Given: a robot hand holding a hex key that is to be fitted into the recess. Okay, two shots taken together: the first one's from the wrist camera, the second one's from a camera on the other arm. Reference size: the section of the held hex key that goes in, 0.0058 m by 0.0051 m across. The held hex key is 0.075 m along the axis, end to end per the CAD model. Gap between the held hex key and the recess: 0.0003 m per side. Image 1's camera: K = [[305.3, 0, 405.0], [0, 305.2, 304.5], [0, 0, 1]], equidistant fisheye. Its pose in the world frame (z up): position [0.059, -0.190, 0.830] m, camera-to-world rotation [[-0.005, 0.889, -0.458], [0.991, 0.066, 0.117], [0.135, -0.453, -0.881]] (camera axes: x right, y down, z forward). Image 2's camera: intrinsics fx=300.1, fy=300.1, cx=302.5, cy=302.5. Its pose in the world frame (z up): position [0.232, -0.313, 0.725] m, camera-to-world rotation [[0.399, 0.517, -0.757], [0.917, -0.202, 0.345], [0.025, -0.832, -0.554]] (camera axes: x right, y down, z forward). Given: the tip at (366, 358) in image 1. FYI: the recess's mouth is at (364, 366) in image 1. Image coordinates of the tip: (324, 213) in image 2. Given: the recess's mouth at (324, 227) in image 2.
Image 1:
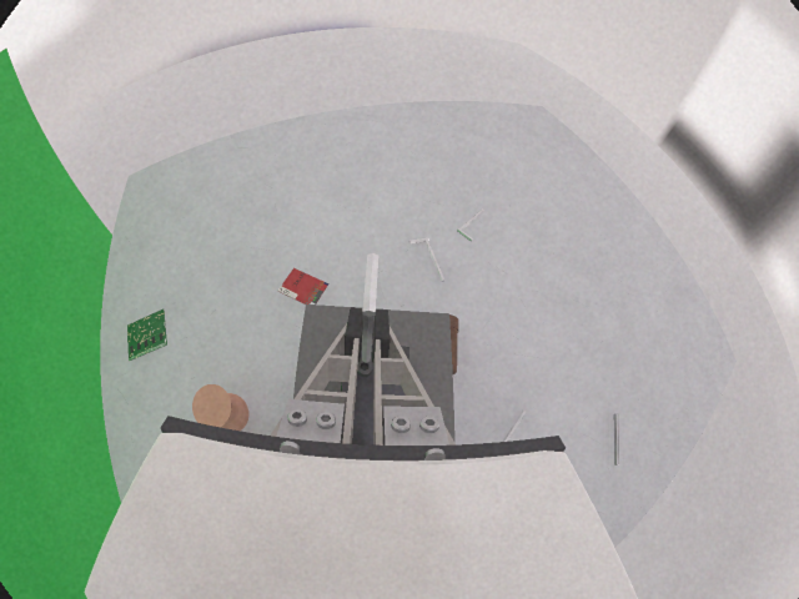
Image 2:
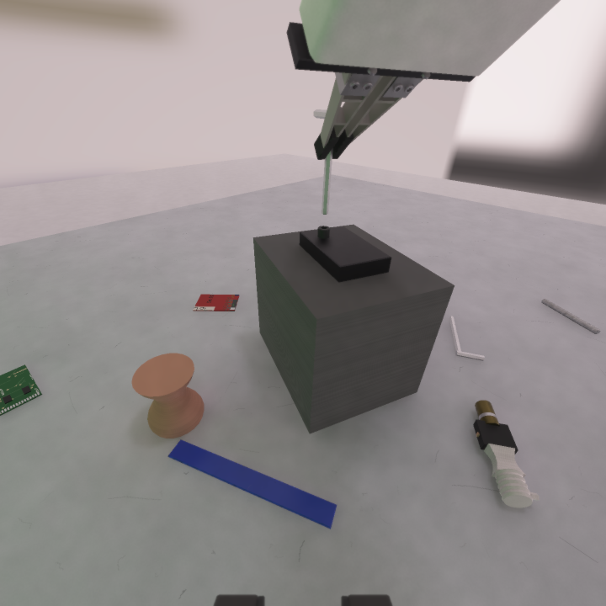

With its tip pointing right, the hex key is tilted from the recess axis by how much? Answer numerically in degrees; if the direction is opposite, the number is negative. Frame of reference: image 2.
0

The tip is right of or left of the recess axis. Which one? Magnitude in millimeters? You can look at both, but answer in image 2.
Left, 0.1 mm

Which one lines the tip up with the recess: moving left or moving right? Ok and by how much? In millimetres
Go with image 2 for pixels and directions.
Right, 0.1 mm

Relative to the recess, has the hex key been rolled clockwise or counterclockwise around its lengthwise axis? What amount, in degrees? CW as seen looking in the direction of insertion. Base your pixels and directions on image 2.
Hard to tell from this view: probably between 15 degrees clockwise and 19 degrees counterclockwise. A closer look or another angle would help.
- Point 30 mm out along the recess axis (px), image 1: (365, 352)
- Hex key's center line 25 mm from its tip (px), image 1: (367, 345)
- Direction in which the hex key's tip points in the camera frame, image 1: [-0.13, 0.45, 0.88]
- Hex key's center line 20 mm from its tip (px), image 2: (326, 189)
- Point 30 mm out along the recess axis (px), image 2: (326, 192)
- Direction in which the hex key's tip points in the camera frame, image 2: [-0.03, 0.83, 0.55]
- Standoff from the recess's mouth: 11.7 mm
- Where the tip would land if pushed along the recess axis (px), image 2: (324, 226)
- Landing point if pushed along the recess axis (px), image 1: (366, 363)
